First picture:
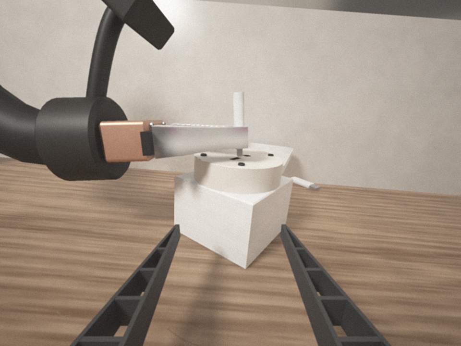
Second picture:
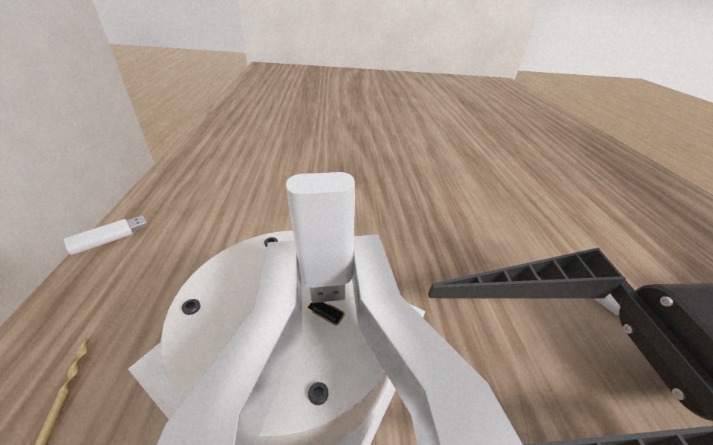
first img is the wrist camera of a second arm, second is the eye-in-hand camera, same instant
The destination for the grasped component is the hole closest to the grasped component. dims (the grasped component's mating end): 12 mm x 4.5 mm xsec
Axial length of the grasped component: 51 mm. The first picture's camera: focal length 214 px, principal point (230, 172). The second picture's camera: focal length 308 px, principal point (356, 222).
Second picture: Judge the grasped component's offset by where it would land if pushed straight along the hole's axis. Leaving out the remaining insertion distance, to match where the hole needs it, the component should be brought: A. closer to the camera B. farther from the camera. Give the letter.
A
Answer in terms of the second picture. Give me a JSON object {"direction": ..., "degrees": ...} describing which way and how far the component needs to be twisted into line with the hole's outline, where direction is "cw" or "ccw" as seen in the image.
{"direction": "cw", "degrees": 38}
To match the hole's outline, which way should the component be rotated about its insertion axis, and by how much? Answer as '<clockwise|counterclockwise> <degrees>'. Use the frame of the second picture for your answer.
clockwise 38
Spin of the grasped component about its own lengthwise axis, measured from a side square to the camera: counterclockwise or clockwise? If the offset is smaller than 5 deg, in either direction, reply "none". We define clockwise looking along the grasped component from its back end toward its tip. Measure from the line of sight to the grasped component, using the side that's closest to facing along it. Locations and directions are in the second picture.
none
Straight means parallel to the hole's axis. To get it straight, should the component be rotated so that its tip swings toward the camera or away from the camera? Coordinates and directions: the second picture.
Toward the camera
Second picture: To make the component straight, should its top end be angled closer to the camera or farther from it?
It should be angled farther from the camera.
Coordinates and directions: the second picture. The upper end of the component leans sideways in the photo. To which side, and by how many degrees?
Left, 3°
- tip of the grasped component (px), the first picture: (239, 155)
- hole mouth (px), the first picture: (235, 158)
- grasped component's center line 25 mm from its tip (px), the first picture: (239, 125)
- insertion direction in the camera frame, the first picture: [-0.08, 0.95, 0.30]
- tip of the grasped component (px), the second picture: (328, 296)
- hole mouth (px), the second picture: (325, 310)
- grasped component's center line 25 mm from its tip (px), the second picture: (325, 251)
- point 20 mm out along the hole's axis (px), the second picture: (326, 273)
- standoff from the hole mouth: 3.7 mm
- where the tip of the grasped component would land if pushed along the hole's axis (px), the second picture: (328, 302)
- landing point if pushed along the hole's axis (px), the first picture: (239, 159)
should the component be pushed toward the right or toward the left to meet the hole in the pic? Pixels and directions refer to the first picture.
toward the left
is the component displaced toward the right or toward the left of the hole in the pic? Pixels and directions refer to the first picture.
toward the right
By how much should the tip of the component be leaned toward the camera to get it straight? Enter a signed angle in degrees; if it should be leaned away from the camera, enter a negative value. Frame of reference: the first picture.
-3°
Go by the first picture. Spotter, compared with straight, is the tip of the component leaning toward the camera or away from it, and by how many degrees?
Toward the camera, 3°
